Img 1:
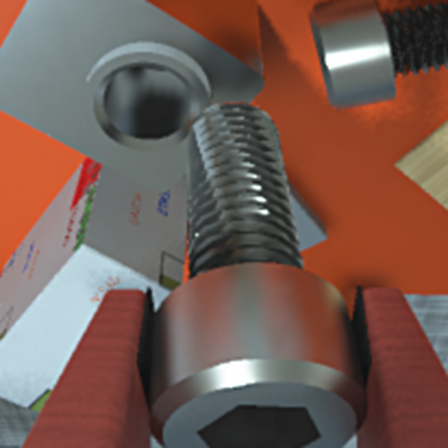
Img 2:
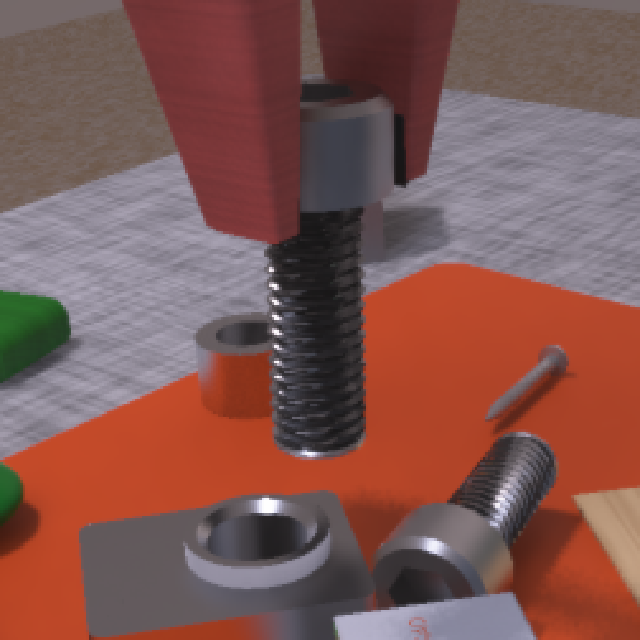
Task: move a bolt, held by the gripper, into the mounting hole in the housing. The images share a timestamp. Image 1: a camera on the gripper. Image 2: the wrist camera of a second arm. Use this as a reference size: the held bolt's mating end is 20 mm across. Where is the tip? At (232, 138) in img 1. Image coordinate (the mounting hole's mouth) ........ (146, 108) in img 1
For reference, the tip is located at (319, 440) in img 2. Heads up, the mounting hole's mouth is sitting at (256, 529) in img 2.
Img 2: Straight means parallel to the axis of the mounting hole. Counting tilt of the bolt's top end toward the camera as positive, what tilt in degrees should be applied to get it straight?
2°
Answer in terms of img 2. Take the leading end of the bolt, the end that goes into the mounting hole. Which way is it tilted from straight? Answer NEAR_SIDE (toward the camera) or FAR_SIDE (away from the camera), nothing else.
NEAR_SIDE
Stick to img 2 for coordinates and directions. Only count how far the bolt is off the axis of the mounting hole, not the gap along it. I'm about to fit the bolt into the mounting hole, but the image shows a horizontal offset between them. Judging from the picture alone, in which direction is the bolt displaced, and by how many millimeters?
Right, 14.3 mm.
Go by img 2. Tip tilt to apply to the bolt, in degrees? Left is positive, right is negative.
-2°
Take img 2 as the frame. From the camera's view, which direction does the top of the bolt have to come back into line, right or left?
Left
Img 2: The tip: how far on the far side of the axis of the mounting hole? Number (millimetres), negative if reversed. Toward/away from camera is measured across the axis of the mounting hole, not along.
13.8
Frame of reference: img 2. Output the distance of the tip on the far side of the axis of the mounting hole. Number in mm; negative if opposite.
13.8
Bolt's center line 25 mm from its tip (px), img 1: (240, 214)
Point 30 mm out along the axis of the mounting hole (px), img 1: (130, 190)
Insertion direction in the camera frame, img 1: [0.02, -0.74, 0.67]
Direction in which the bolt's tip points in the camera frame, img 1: [-0.03, -0.74, 0.67]
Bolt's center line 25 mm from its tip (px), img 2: (316, 326)
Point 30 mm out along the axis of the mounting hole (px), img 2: (244, 395)
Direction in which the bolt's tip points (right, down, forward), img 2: [0.03, 0.89, 0.45]
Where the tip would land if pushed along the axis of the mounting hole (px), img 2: (322, 491)
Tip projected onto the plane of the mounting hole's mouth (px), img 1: (232, 108)
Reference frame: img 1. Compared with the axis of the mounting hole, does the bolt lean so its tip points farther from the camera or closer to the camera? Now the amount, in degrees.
1° farther
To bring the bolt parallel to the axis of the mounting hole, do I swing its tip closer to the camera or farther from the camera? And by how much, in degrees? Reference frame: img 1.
1° closer
